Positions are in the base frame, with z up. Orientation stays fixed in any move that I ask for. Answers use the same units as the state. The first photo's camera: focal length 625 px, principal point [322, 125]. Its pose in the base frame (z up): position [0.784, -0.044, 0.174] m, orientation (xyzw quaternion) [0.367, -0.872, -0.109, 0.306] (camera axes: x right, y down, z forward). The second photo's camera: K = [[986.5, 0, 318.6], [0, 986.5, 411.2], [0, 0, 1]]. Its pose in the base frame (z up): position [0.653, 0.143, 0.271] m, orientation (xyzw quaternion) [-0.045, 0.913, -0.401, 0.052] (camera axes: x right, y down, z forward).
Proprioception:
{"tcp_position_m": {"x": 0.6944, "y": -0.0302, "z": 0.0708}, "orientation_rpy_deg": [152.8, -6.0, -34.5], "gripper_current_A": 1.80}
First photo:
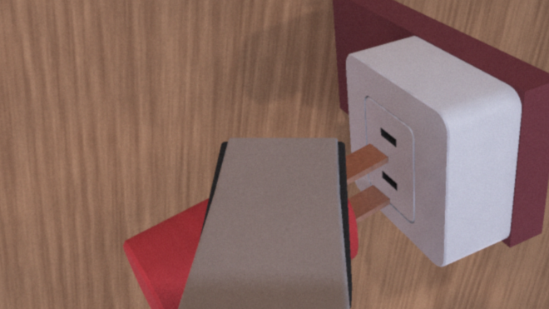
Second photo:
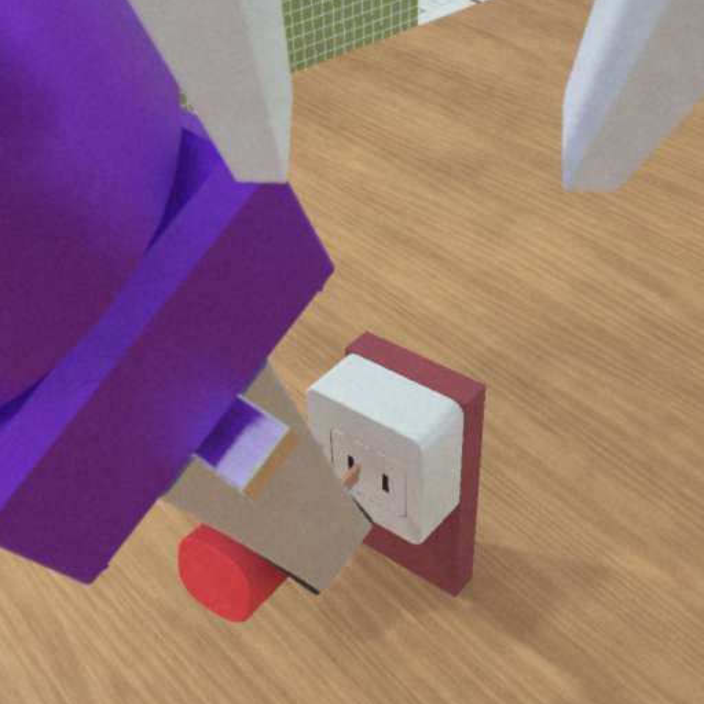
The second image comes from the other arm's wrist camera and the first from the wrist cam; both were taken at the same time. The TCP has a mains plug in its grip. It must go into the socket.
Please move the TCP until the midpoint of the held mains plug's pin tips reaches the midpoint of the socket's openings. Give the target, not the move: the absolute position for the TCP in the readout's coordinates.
{"x": 0.6869, "y": -0.0345, "z": 0.0617}
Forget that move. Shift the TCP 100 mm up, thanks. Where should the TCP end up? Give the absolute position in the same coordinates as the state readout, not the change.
{"x": 0.6944, "y": -0.0302, "z": 0.1708}
